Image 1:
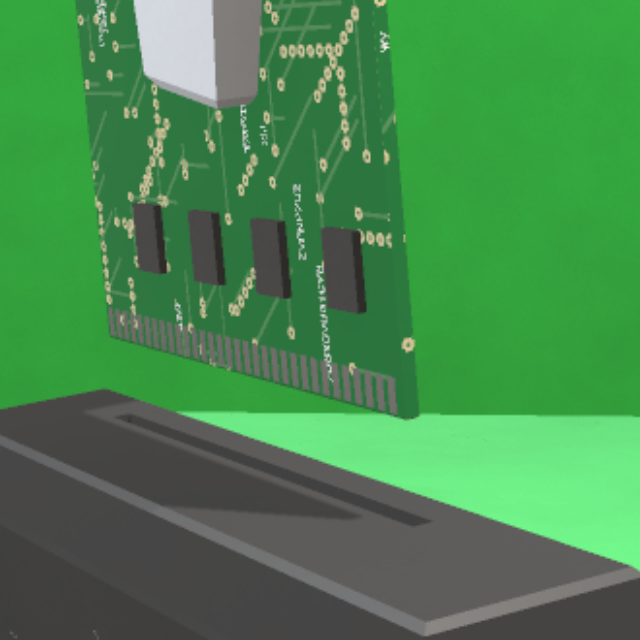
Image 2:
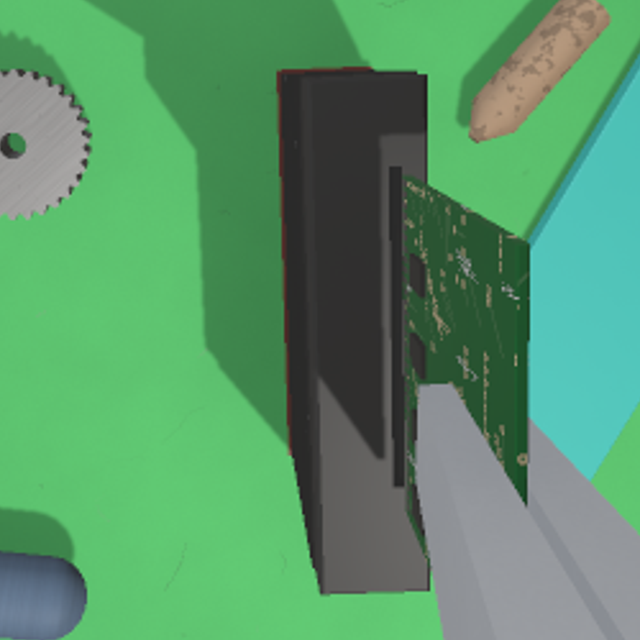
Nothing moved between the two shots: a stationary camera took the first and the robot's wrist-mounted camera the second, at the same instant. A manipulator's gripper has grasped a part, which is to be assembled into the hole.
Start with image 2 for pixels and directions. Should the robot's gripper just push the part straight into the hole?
Yes. It's lined up and straight, so slide it straight in.

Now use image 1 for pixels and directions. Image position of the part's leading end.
x=243, y=372

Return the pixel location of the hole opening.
x=251, y=462

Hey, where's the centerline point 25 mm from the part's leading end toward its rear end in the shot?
x=222, y=149

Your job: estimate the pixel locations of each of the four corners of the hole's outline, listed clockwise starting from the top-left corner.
x=114, y=417, x=131, y=414, x=431, y=520, x=410, y=525

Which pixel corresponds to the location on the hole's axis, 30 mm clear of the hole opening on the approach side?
x=226, y=197

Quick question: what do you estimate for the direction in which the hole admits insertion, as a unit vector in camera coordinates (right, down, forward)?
[0.11, 0.99, 0.13]

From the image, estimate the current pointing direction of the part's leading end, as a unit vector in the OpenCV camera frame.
[0.10, 0.99, 0.13]

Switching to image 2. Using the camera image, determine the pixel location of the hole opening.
x=397, y=331

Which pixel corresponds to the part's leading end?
x=408, y=347

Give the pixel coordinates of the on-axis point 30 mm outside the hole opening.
x=433, y=386

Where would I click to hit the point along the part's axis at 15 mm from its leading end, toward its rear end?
x=427, y=376

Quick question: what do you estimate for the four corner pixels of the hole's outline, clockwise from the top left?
x=388, y=168, x=401, y=168, x=405, y=485, x=392, y=485

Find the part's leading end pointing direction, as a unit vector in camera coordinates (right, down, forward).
[0.01, -0.14, 0.99]

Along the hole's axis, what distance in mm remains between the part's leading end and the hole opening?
10.3 mm

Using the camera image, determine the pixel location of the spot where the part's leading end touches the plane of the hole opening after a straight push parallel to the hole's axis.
x=397, y=331

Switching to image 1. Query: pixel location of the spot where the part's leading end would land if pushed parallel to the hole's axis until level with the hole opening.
x=251, y=462
